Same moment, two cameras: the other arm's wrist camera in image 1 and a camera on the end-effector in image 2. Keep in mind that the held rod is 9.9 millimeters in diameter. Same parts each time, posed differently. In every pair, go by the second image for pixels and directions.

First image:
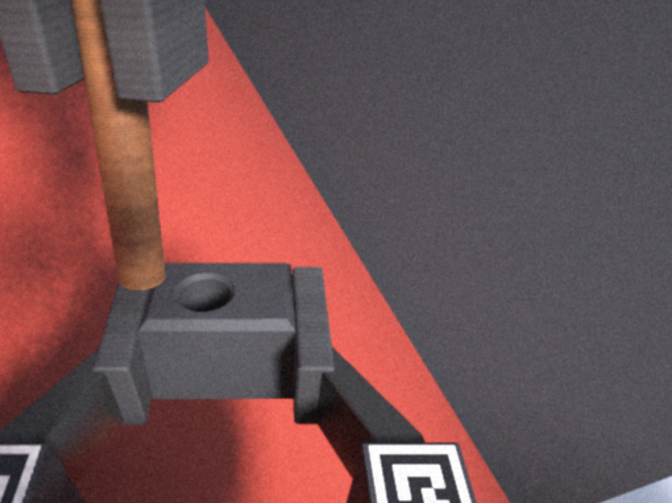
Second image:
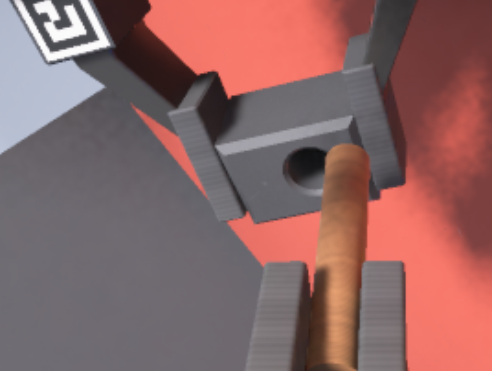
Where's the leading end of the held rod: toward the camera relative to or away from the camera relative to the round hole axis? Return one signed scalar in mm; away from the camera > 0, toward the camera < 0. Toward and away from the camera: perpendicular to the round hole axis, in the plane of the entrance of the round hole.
-11
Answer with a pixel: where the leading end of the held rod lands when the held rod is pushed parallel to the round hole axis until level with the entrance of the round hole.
(350, 136)
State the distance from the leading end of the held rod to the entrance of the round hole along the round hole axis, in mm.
10

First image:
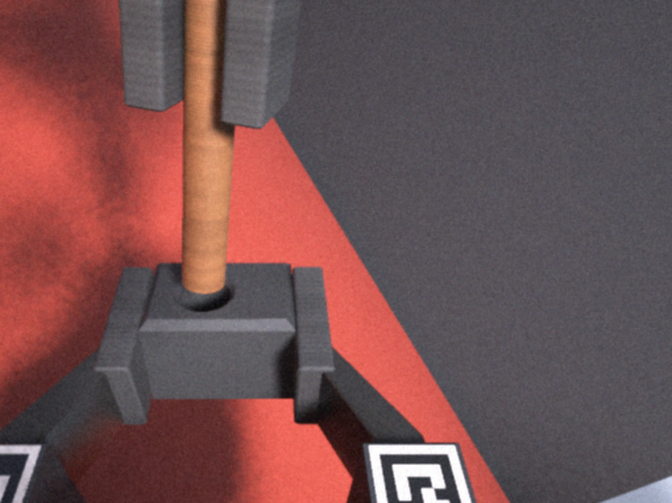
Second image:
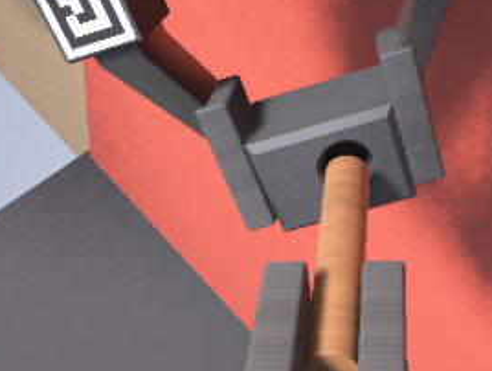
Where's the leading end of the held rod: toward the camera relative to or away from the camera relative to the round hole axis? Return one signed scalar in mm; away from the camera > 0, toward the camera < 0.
0
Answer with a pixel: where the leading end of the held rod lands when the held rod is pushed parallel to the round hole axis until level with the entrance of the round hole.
(347, 166)
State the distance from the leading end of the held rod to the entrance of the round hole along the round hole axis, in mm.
4

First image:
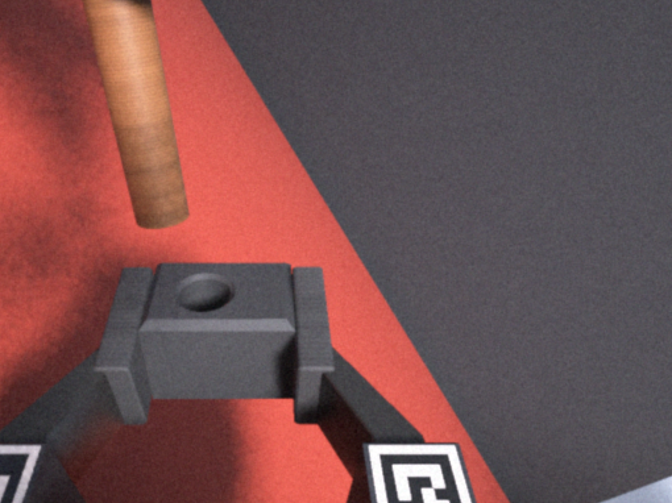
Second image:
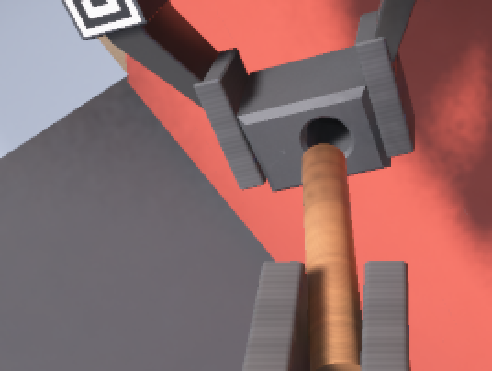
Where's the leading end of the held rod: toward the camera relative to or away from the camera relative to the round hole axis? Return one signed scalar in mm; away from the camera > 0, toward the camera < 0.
-12
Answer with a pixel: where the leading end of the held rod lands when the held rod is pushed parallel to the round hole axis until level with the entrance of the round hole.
(331, 100)
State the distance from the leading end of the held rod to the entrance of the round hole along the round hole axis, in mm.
27

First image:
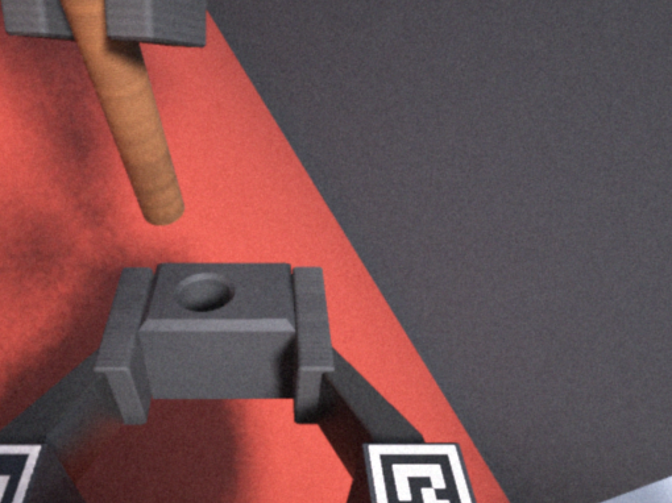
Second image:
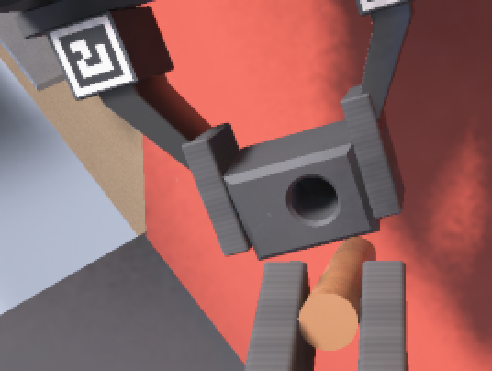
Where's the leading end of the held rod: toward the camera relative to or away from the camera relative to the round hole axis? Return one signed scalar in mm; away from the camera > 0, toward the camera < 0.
5
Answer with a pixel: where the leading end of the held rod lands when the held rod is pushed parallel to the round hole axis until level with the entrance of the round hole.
(360, 229)
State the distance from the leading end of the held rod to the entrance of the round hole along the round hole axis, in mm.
16

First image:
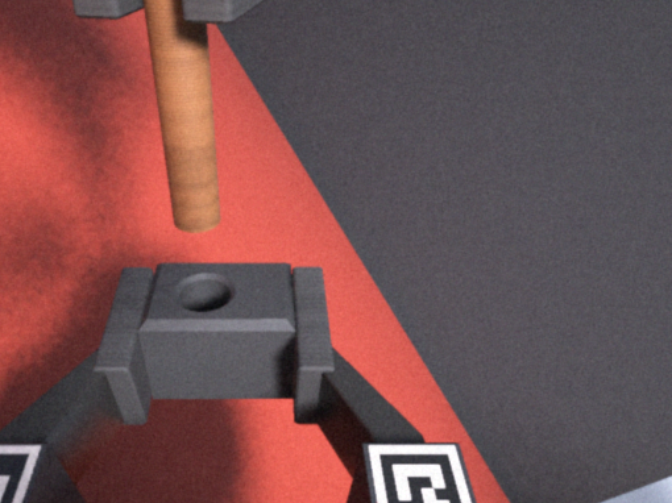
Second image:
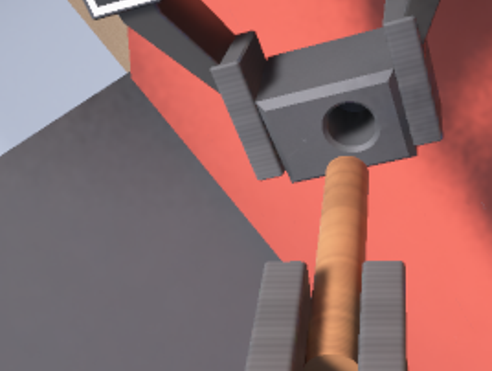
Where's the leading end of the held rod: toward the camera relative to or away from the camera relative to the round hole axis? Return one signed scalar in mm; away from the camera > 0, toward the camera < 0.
0
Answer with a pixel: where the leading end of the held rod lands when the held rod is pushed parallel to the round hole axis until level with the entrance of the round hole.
(351, 127)
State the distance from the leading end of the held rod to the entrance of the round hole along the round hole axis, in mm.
19
